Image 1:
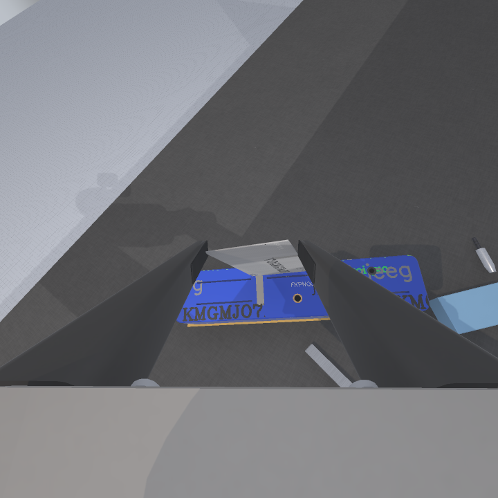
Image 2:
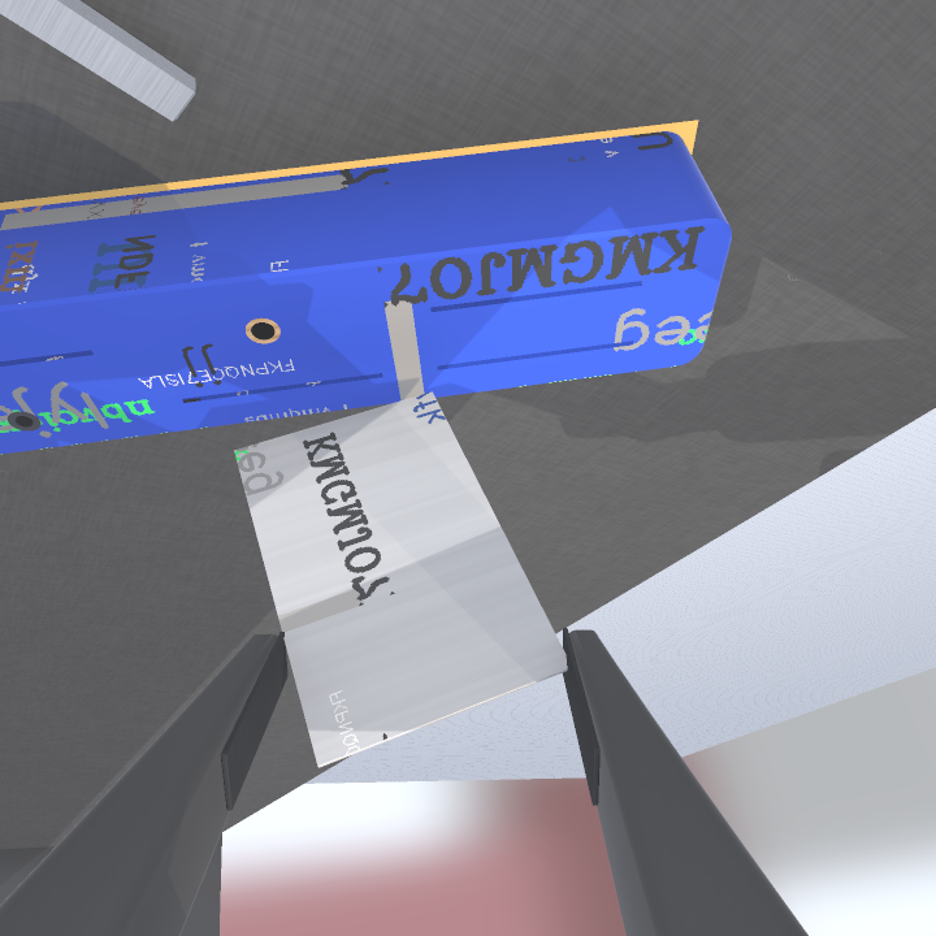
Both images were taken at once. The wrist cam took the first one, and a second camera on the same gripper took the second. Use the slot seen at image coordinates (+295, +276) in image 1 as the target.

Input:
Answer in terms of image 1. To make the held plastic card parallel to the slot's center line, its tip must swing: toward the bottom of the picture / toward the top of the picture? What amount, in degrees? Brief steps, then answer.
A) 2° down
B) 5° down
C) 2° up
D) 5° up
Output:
Tip at (280, 273)
50 mm back along its center line: (262, 260)
If it were straight, that would be at (279, 256)
The difference has a component of 2.2 px toward the bottom of the picture
At about 1.33 px/mm, that's 2.2 / 1.33 = 1.7 mm
Its tail end leans asin(1.7 / 50) = 2° that way, so its tip points toward the top of the picture
So: A
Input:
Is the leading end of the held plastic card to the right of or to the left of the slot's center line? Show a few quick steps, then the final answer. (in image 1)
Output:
Tip at (280, 273), slot at (295, 276)
Gap along the axis ≈ 13.8 mm
Pushed straight in, it lands at (280, 276)
Its miss has a component of 14.8 px left
Scale that way ≈ 1.05 px/mm
Offset = 14.8 / 1.05 = 14.1 mm
So: left
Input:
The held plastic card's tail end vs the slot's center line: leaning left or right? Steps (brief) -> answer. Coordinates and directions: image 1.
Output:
Tip at (280, 273)
50 mm back along its center line: (262, 260)
If it were straight, that would be at (279, 256)
The difference has a component of 16.8 px left
At about 1.39 px/mm, that's 16.8 / 1.39 = 12.1 mm
Its tail end leans asin(12.1 / 50) = 14° that way, so its tip points right
So: left
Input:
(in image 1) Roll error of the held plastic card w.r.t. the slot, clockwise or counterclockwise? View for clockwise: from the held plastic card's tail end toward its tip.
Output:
clockwise
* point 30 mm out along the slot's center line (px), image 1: (296, 268)
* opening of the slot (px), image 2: (283, 388)
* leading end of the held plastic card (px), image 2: (335, 420)
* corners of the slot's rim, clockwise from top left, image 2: (184, 398), (379, 373), (380, 377), (186, 402)
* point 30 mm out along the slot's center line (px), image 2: (281, 475)
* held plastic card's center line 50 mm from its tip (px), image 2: (394, 571)
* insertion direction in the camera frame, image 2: [-0.13, -0.79, 0.60]
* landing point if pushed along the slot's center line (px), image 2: (334, 382)
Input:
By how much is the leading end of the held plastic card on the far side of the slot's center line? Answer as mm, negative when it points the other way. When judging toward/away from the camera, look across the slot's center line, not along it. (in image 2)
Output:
-2.3
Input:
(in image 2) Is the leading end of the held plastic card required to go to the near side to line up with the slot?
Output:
no
